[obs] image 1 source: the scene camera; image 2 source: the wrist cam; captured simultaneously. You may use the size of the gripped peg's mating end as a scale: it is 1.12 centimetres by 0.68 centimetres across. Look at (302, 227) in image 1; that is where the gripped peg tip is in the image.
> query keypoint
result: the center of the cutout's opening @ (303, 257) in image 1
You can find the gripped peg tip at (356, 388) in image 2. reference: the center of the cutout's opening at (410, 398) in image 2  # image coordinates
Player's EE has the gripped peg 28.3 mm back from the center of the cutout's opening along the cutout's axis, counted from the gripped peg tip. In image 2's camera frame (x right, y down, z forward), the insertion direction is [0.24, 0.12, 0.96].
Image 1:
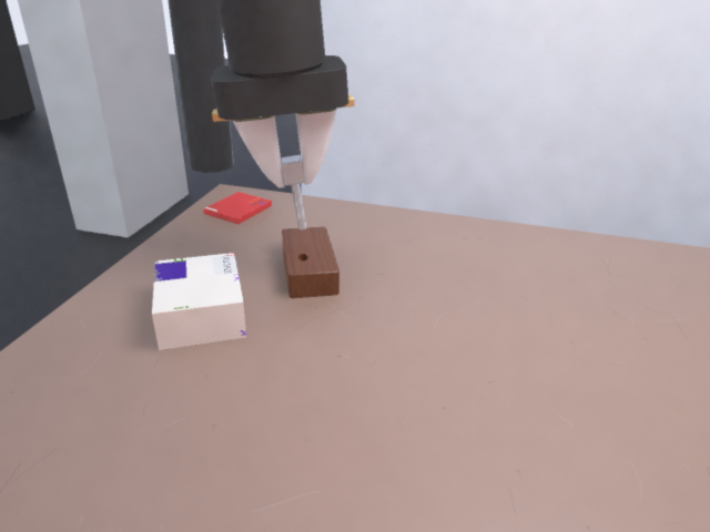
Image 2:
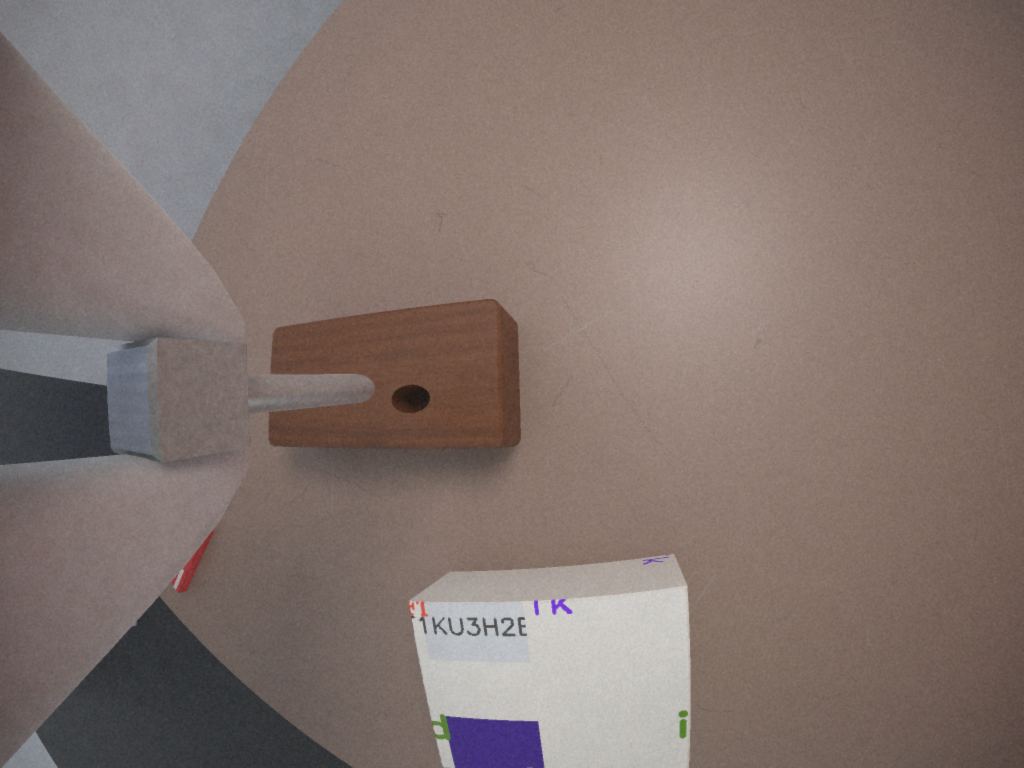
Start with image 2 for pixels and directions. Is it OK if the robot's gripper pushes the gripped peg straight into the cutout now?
No. Tilt the gripped peg's back end 8° toward the top of the picture, pivoting on its leading end. Then push it straight in.
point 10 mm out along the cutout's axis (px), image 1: (302, 246)
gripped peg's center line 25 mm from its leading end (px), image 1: (297, 199)
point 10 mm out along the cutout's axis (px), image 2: (394, 395)
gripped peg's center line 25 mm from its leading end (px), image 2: (284, 392)
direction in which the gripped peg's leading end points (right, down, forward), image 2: [0.25, -0.01, 0.97]
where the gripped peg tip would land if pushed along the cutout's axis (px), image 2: (409, 398)
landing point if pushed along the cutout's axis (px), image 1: (303, 257)
